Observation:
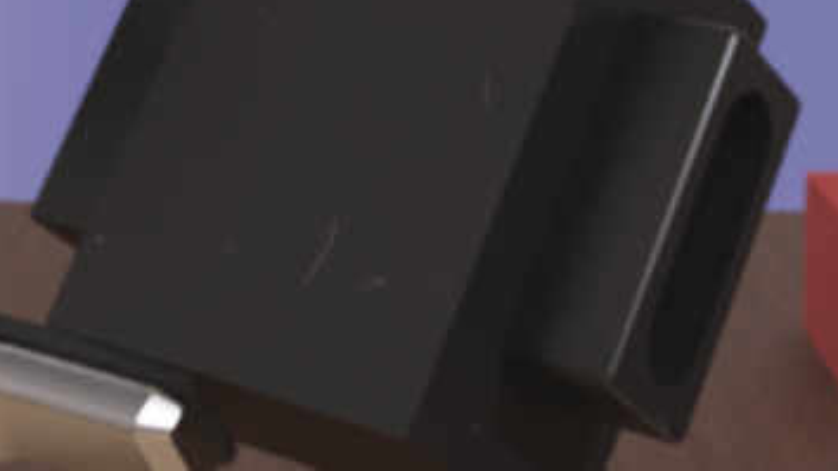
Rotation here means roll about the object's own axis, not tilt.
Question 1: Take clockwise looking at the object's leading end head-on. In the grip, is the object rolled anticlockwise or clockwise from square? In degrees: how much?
anticlockwise, 17 degrees

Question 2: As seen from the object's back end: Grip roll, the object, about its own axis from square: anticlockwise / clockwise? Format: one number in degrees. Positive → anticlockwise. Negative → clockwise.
-17

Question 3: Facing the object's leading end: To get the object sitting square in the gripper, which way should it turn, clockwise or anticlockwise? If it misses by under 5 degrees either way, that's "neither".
clockwise
